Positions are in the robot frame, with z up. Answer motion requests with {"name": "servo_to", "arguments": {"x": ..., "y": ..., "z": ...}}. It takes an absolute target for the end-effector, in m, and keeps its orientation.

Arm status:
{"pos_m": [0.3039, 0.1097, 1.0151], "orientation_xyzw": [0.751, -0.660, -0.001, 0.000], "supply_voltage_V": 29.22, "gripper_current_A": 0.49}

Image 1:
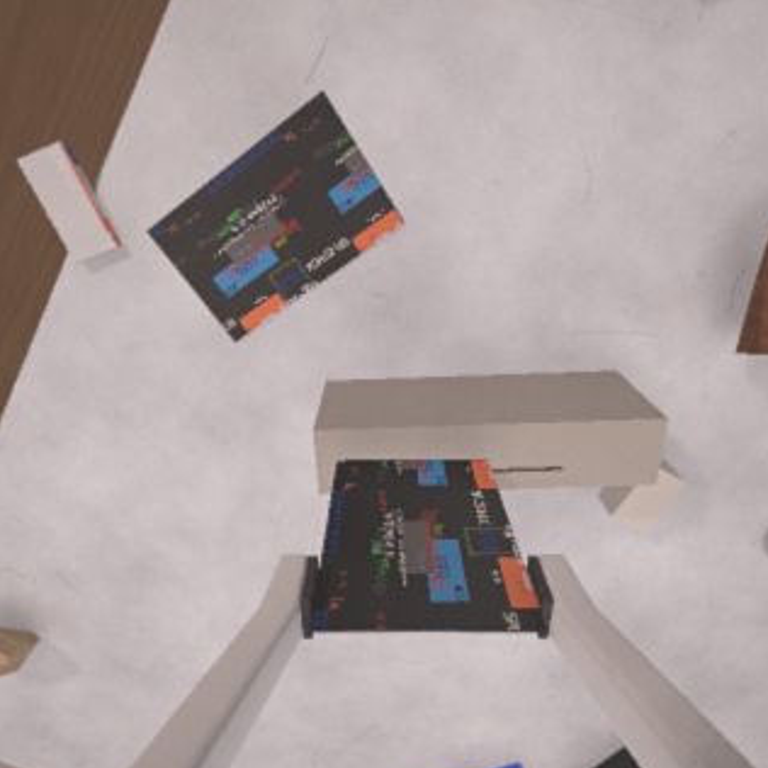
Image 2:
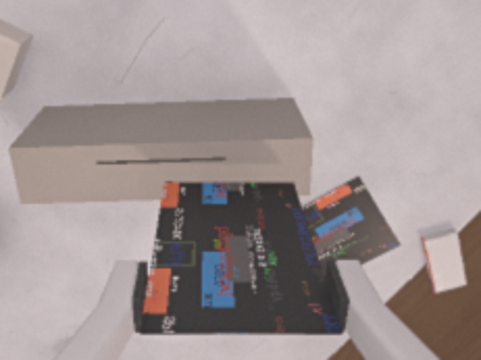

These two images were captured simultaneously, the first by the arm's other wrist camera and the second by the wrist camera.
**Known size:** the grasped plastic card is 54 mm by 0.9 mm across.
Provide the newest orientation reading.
[0.751, -0.660, -0.001, 0.000]

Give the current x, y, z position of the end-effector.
[0.3039, 0.1097, 1.0151]

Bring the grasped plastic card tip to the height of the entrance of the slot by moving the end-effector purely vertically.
{"name": "servo_to", "arguments": {"x": 0.3039, "y": 0.1097, "z": 1.0095}}
